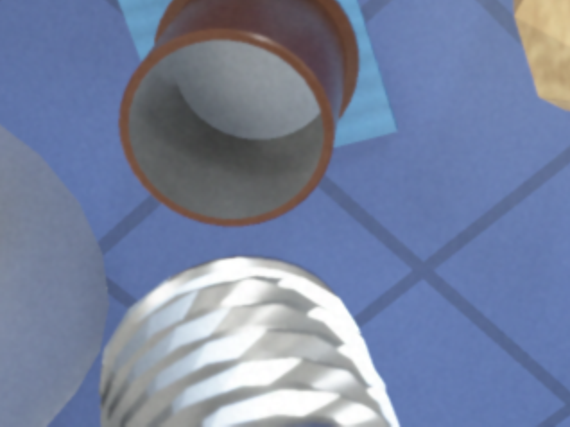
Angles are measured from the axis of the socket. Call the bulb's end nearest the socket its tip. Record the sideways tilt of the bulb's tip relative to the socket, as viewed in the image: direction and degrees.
Left, 17.3°
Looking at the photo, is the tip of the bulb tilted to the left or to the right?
To the left.
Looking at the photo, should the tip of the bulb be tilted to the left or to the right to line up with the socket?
To the right.
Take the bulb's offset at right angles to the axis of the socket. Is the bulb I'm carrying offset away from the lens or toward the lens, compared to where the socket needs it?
It's offset away from the lens.
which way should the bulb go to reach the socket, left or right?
left
